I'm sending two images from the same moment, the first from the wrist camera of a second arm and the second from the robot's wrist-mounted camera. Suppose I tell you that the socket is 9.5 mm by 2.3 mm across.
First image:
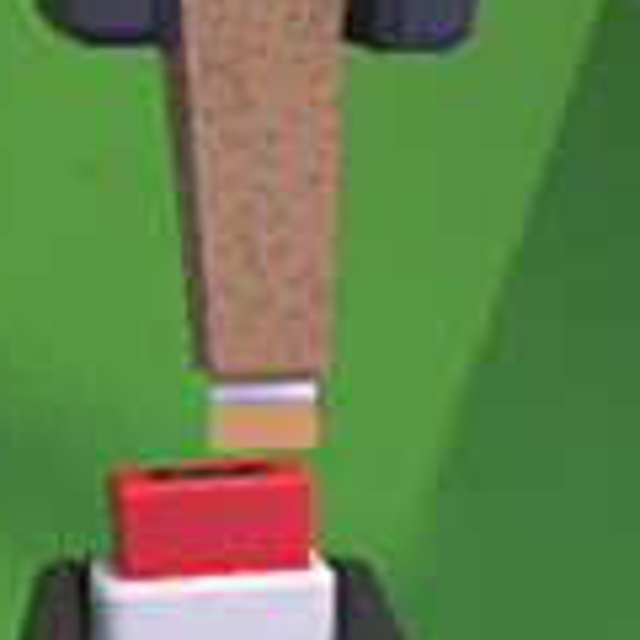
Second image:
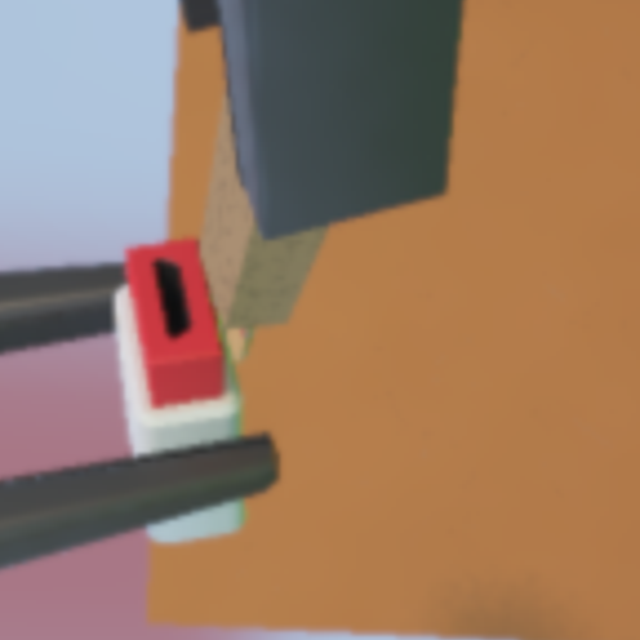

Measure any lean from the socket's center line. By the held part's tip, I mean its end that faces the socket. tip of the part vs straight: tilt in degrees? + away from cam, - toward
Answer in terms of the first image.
-11.5°
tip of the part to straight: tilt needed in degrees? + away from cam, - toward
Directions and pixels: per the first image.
+11.5°
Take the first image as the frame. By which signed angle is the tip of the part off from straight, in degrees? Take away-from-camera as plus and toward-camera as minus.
-11.5°
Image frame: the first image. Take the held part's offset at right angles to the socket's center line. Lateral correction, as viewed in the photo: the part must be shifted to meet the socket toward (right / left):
Left
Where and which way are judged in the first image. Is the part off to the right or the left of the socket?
It's off to the right.
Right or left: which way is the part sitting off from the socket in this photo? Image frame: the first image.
right
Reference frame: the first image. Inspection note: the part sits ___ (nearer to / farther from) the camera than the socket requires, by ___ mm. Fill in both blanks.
Farther from, 5.4 mm
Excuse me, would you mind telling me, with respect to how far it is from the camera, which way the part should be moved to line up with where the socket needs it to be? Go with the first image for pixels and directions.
Nearer the camera
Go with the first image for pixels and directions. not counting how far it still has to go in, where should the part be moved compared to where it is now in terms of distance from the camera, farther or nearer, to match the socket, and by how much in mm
nearer, 5.4 mm
